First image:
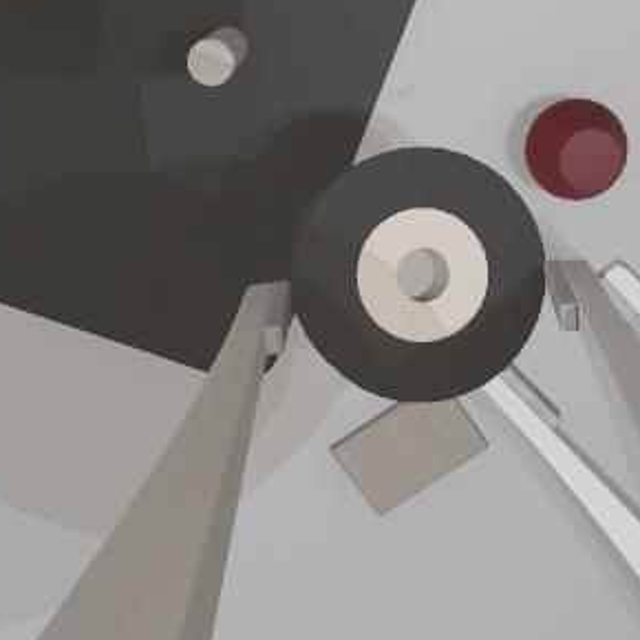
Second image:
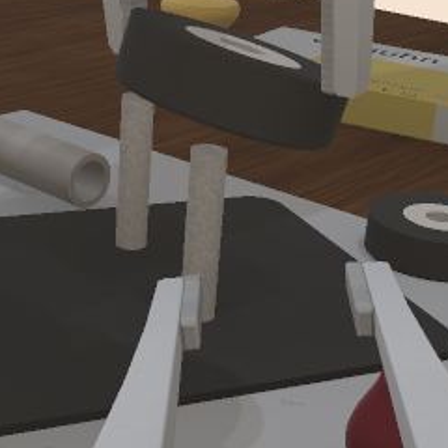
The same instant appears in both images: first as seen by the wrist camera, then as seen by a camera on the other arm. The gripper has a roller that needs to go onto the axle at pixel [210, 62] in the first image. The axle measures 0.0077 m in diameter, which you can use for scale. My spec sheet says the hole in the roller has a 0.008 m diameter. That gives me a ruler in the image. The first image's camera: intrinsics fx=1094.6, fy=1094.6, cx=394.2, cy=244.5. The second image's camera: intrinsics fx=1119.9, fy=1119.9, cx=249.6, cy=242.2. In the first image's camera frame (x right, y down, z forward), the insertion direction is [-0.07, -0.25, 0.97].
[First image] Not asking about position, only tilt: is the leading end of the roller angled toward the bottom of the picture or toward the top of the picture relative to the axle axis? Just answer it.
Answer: down
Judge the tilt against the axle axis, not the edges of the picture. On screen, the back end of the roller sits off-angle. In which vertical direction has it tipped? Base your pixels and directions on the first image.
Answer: Up
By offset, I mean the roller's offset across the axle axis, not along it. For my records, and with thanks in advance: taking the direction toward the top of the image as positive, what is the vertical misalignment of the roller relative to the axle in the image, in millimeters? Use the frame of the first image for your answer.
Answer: -31 mm
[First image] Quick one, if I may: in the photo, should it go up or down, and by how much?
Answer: Up, 31 mm
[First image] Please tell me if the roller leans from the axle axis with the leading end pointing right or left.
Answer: left
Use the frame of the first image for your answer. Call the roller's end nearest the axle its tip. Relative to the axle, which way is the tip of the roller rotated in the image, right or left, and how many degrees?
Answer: Left, 6 degrees
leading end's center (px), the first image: (409, 272)
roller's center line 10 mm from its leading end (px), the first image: (422, 274)
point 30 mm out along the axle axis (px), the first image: (190, 81)
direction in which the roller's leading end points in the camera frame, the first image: [-0.18, -0.02, 0.98]
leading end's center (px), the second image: (222, 109)
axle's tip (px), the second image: (209, 149)
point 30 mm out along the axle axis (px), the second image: (220, 4)
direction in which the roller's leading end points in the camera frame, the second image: [-0.32, 0.91, 0.27]
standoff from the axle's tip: 21 mm
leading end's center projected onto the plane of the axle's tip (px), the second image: (213, 227)
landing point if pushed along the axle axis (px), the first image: (399, 239)
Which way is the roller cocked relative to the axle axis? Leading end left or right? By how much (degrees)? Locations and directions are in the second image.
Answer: left, 14°
